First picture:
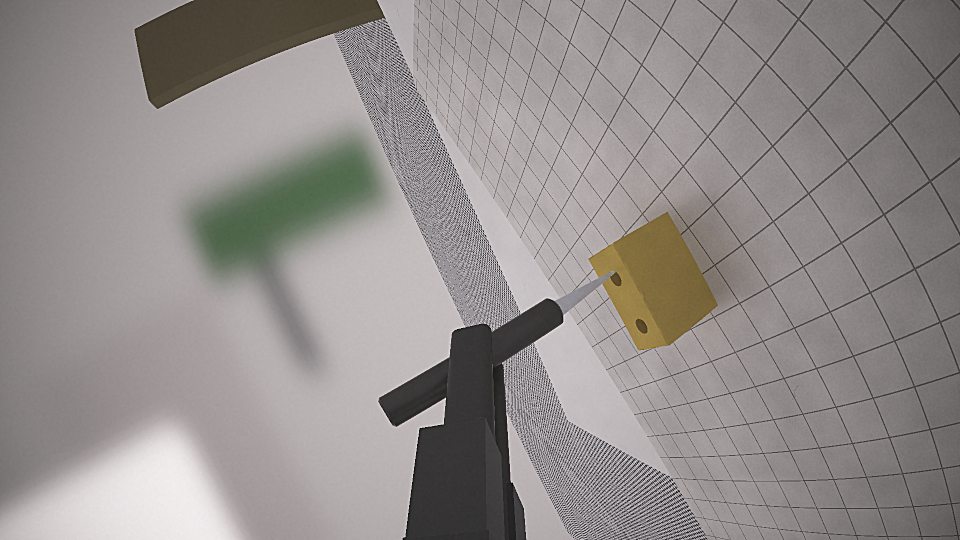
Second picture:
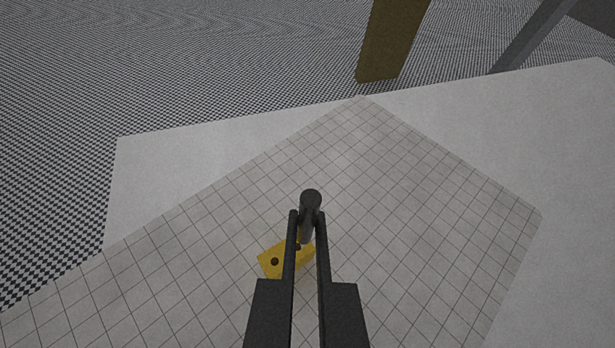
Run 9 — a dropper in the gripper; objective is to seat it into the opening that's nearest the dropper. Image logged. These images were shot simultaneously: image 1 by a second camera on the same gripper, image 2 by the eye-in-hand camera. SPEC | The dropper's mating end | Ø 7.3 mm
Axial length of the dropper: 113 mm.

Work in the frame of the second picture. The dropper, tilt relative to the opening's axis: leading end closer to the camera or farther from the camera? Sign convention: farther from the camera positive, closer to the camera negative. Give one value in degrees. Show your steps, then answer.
Leading end at (301, 247)
50 mm back along its center line: (304, 232)
If it were straight, that would be at (305, 228)
The difference has a component of 3.5 px closer to the camera
At about 1.25 px/mm, that's 3.5 / 1.25 = 2.8 mm
Its back end leans asin(2.8 / 50) = 3° that way, so its leading end points farther from the camera
Final answer: +3
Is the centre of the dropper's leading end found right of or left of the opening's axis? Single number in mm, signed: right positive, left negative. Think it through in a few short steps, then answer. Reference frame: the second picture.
Leading end at (301, 247), opening at (297, 246)
Gap along the axis ≈ 0.6 mm
Pushed straight in, it lands at (301, 247)
Its miss has a component of 4.5 px right
Scale that way ≈ 1.04 px/mm
Offset = 4.5 / 1.04 = 4.3 mm
Final answer: +4.3
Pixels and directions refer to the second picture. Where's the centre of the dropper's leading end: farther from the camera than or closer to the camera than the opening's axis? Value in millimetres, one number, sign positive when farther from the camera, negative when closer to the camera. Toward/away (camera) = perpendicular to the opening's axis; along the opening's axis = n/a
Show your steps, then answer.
The second picture: leading end at (301, 247), opening at (297, 246)
The first picture: leading end at (614, 271), opening at (615, 278)
Let g be the gap along the axis, d the offset away from the second picture's camera, and s the offset to the right in the second picture
s ≈ 4.3 mm
In the second picture it looks -0.2 mm out along the axis: 0.29 g + 0.96 d - 0.03 s = -0.2
In the first picture it looks -1.2 mm out along the axis: 0.84 g + 0.39 d - 0.37 s = -1.2
Solving: g = 0.6 mm, d = -0.2 mm
Final answer: -0.2
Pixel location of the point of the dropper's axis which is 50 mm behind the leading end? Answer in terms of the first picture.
(526, 329)
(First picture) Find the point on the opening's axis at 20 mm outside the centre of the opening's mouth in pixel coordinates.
(582, 299)
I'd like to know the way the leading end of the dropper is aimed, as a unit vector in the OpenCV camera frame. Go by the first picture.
[0.83, -0.45, 0.34]
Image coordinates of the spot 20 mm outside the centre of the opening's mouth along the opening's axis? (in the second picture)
(298, 240)
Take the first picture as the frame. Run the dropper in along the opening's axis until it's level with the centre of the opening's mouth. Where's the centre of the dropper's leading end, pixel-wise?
(615, 270)
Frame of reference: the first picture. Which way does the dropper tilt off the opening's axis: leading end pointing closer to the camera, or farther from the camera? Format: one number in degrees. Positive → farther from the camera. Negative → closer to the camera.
+2
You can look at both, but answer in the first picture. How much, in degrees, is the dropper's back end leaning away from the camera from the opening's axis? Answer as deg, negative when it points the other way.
-2
